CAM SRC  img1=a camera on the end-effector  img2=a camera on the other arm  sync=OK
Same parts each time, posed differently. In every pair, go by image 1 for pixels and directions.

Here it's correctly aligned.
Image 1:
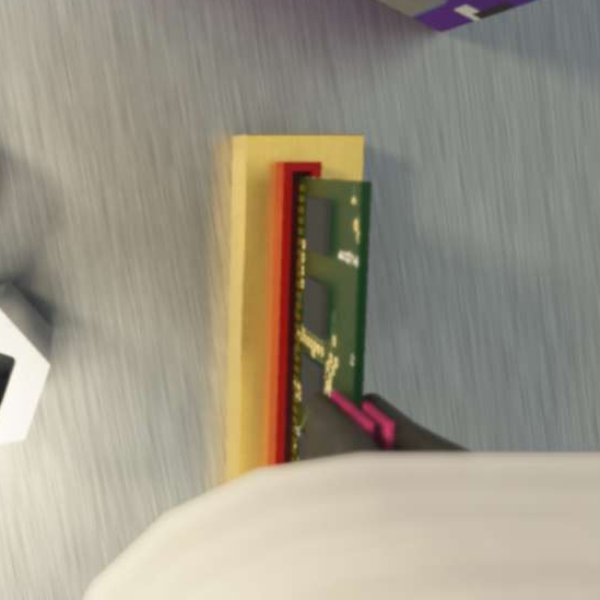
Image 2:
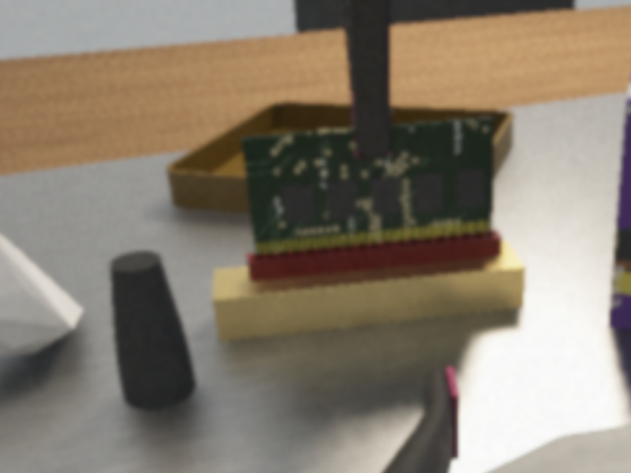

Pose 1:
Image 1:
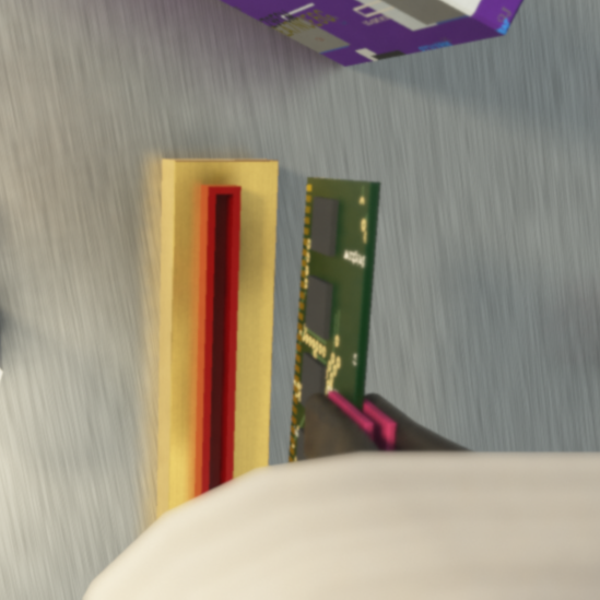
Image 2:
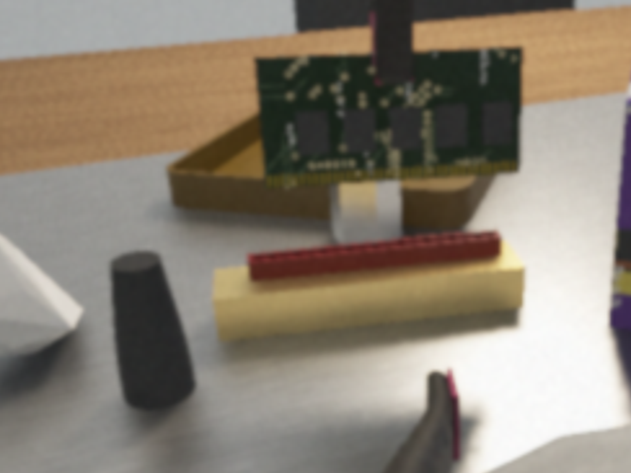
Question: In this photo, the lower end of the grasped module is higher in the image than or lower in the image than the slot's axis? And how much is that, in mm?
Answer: 6 mm higher
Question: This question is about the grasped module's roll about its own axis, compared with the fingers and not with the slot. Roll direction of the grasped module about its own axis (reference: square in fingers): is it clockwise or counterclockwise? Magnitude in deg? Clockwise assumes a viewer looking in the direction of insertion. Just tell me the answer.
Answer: 2.0° clockwise
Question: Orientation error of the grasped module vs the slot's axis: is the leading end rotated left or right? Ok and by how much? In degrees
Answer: 4.5° right
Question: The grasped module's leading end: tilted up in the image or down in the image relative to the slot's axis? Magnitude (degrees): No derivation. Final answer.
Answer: 1.2° down
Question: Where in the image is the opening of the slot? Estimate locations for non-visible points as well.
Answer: [219, 382]

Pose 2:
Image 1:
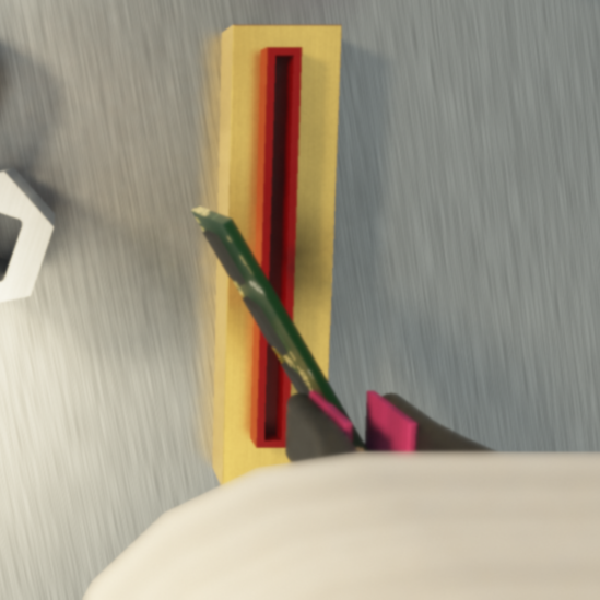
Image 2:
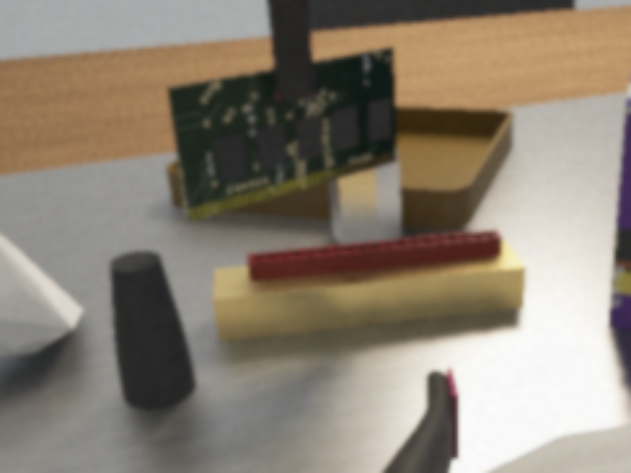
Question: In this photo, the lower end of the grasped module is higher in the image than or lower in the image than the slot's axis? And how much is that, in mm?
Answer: 23 mm lower
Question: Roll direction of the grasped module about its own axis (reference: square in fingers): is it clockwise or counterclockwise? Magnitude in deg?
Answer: 31.4° counterclockwise
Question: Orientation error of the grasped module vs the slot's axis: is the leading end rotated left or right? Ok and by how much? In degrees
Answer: 0.2° right
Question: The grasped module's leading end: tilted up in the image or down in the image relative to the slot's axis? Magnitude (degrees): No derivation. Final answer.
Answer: 0.6° down
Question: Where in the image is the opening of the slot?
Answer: [278, 253]

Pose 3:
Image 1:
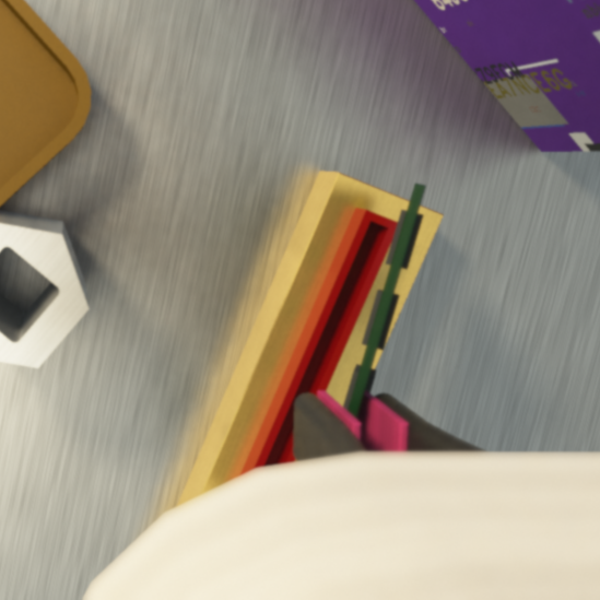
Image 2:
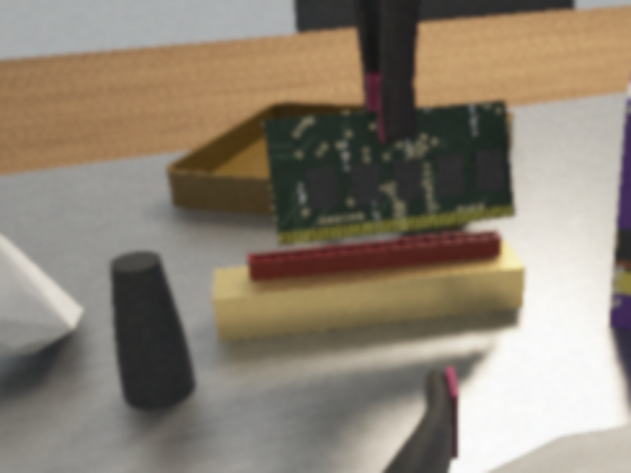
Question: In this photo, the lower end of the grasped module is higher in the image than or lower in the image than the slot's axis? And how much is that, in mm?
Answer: 4 mm higher
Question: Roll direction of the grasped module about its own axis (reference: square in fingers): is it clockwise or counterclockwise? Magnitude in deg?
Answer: 15.5° clockwise
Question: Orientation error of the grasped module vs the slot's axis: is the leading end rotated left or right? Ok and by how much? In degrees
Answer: 18.5° right
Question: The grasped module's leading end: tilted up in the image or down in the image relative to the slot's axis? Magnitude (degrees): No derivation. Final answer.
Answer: 6.2° down
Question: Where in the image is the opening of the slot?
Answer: [296, 415]
